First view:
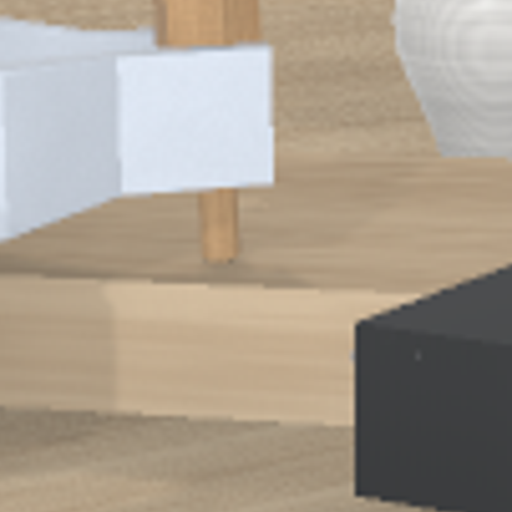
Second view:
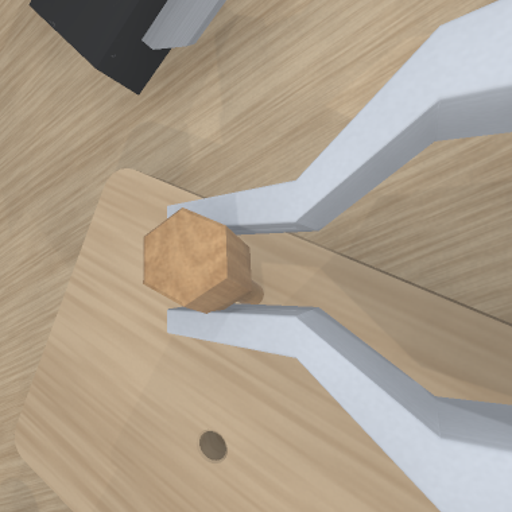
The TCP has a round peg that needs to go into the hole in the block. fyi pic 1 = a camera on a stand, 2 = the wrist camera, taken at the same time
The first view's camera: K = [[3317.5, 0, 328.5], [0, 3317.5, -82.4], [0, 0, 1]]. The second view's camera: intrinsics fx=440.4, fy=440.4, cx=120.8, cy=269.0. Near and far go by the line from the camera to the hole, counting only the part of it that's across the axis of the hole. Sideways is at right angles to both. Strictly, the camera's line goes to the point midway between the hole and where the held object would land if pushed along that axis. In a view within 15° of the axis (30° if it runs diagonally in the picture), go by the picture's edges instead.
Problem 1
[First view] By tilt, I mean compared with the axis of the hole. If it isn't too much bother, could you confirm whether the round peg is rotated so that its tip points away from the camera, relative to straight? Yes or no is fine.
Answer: Yes

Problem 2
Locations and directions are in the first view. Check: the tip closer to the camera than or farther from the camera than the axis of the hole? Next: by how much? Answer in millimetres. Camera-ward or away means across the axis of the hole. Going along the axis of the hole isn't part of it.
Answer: 37.0 mm closer

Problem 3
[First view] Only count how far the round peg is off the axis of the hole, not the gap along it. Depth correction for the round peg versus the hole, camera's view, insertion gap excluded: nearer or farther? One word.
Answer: farther

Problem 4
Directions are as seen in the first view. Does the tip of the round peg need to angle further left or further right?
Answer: Further left

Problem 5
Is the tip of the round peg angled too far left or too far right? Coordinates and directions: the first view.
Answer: Too far right
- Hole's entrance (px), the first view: (243, 205)
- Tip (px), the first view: (221, 255)
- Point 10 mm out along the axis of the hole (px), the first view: (242, 138)
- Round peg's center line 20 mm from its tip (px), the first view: (212, 118)
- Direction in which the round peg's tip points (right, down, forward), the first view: [0.04, 0.95, 0.30]
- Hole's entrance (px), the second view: (211, 446)
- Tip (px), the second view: (251, 294)
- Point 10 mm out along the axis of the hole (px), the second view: (193, 461)
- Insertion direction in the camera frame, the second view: [0.57, 0.01, 0.82]
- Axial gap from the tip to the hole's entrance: 0.6 mm
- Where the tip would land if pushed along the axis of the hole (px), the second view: (252, 294)
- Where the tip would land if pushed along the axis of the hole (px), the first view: (221, 259)

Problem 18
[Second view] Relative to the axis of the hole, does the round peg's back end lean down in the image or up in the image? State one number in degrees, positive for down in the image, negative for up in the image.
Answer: -7

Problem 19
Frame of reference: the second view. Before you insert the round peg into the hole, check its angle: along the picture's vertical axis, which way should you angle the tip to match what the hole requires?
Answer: Up

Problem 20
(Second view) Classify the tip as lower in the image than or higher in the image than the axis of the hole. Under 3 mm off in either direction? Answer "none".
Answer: Higher

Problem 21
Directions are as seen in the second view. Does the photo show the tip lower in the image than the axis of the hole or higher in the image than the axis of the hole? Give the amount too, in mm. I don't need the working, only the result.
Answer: 25.2 mm higher
